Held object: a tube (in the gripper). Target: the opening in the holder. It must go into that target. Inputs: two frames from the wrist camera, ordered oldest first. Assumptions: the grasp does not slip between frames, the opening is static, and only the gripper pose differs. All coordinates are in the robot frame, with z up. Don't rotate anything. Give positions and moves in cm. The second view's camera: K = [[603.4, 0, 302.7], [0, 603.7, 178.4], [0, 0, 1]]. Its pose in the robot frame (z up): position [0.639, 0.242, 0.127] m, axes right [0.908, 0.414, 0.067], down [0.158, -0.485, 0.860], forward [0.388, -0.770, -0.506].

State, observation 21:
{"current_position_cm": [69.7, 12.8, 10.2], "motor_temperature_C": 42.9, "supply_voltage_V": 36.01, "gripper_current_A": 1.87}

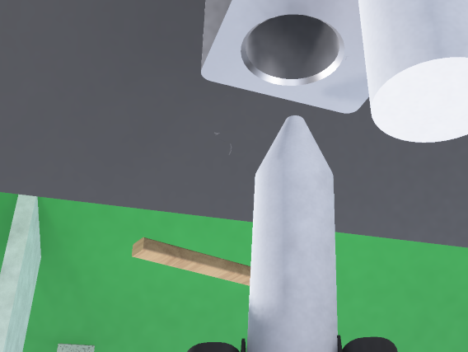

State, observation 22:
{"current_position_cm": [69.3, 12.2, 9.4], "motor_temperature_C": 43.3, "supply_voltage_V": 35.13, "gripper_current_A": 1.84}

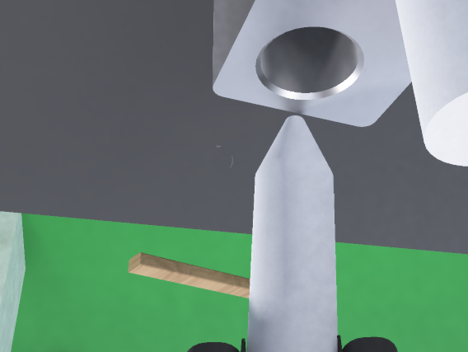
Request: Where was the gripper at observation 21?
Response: [69.7, 12.8, 10.2]
